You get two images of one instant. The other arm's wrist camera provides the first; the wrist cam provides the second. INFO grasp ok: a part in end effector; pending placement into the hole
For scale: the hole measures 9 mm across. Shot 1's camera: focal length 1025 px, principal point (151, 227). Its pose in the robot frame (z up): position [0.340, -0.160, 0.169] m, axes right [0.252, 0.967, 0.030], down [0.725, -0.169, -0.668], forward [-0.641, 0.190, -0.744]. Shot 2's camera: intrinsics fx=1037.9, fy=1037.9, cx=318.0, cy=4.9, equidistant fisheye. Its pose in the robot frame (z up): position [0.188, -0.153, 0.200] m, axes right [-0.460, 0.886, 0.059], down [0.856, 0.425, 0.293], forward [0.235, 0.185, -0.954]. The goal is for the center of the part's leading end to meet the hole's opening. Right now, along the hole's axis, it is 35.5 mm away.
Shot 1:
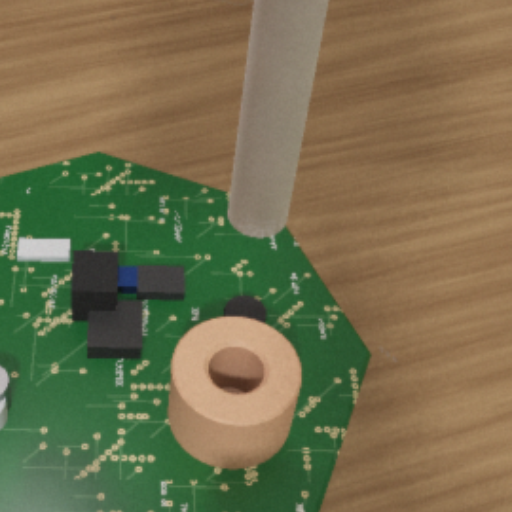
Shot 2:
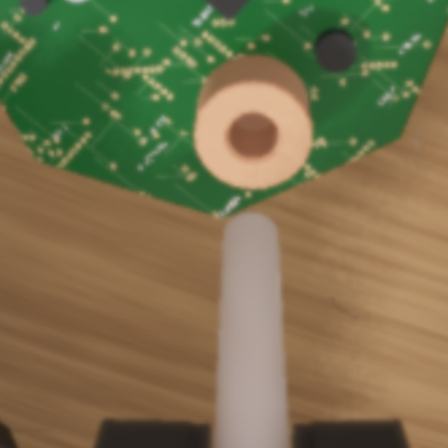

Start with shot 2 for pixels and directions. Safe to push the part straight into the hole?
Yes. It's lined up and straight, so guide it straight in.
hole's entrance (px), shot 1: (236, 367)
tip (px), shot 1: (257, 215)
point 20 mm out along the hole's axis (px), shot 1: (249, 288)
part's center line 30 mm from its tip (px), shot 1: (286, 31)
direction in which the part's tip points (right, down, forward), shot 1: [-0.03, 0.67, 0.74]
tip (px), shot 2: (250, 236)
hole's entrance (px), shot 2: (253, 137)
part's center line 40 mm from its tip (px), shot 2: (251, 412)
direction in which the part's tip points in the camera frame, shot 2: [-0.06, -0.29, 0.95]
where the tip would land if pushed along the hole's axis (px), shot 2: (251, 135)
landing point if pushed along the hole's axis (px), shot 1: (233, 367)
